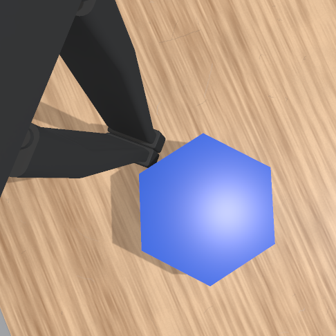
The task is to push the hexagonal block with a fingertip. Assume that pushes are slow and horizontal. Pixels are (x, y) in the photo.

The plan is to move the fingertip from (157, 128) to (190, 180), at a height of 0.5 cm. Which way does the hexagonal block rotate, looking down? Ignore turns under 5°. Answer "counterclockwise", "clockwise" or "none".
none
